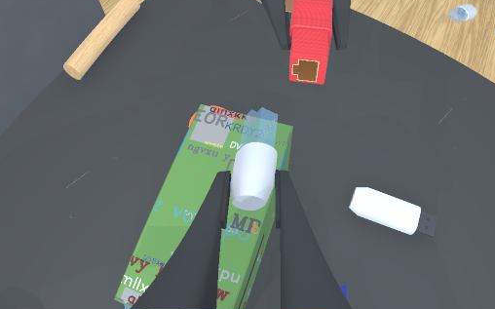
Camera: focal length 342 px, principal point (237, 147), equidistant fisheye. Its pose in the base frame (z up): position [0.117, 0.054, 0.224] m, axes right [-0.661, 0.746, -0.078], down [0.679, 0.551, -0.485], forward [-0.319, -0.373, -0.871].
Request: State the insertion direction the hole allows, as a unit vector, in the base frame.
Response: [-0.86, -0.51, 0.05]
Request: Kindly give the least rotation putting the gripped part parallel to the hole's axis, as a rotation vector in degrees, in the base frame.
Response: [-4, 6, -2]
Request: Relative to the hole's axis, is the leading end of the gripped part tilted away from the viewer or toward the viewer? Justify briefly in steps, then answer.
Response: Leading end at (261, 118)
30 mm back along its center line: (250, 193)
If it were straight, that would be at (247, 197)
The difference has a component of 3.5 px toward the viewer
At about 0.96 px/mm, that's 3.5 / 0.96 = 3.6 mm
Its back end leans asin(3.6 / 30) = 7° that way, so its leading end points away from the viewer
Final answer: Away
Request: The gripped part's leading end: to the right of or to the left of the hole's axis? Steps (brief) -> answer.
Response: Leading end at (261, 118), hole at (307, 71)
Gap along the axis ≈ 24.7 mm
Pushed straight in, it lands at (271, 66)
Its miss has a component of 37.0 px to the left
Scale that way ≈ 2.52 px/mm
Offset = 37.0 / 2.52 = 14.7 mm
Final answer: Left
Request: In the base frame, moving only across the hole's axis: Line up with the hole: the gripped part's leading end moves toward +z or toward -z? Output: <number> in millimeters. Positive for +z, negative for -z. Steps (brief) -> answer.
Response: Move to the right ≈ 14.7 mm, along [-0.51, 0.86, -0.04]
Move away from the viewer ≈ -0.2 mm, along [-0.02, -0.06, -1.00]
z: 14.7 × -0.04 + -0.2 × -1.0 = -0.4 mm
Final answer: -0.4
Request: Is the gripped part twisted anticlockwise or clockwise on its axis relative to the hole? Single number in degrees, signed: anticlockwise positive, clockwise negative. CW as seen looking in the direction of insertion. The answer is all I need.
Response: -31
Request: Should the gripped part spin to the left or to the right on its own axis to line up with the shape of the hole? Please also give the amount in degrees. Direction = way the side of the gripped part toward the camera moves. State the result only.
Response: Left, 31 degrees
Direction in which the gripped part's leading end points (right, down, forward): [0.16, -0.83, 0.53]
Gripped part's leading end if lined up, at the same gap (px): (302, 124)
